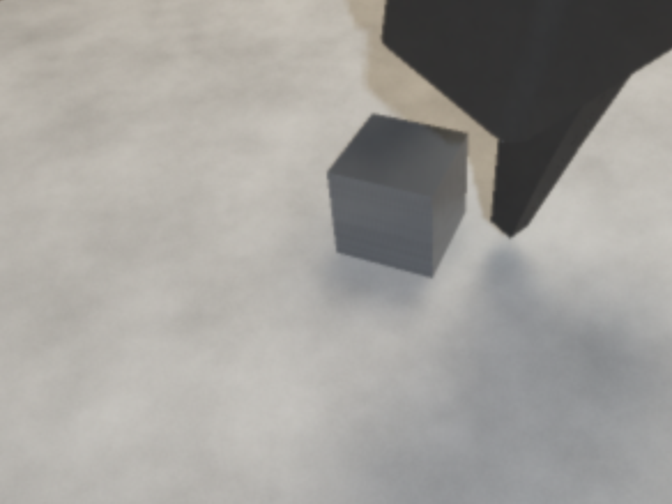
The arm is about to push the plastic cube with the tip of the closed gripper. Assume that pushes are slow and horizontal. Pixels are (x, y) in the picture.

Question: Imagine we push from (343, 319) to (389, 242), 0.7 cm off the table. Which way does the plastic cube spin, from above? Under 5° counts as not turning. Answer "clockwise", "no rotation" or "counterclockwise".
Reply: no rotation
